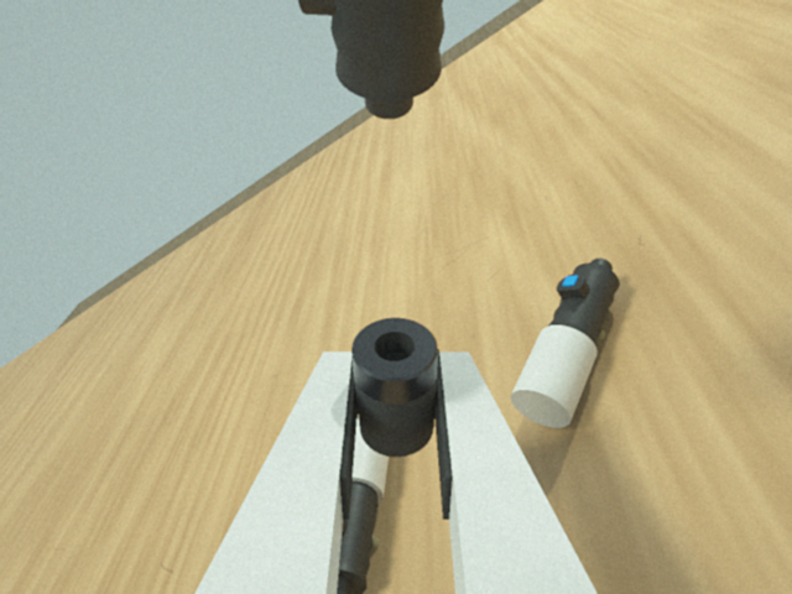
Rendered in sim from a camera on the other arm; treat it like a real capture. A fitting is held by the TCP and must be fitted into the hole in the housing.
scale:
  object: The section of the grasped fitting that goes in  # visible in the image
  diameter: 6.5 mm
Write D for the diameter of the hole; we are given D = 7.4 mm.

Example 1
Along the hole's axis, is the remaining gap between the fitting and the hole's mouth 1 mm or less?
No
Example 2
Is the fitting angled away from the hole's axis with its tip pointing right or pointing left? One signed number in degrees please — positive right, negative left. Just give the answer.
0
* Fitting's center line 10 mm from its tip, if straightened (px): [387, 23]
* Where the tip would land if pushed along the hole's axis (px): [395, 335]
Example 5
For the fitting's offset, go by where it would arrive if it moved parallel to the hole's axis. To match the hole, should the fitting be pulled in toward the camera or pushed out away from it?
Pulled in
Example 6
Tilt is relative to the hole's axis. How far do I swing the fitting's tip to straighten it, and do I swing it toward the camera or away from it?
16°, toward the camera
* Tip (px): [389, 103]
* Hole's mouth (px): [394, 346]
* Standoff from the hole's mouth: 0.0441 m
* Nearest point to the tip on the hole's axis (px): [388, 112]
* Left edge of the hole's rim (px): [374, 346]
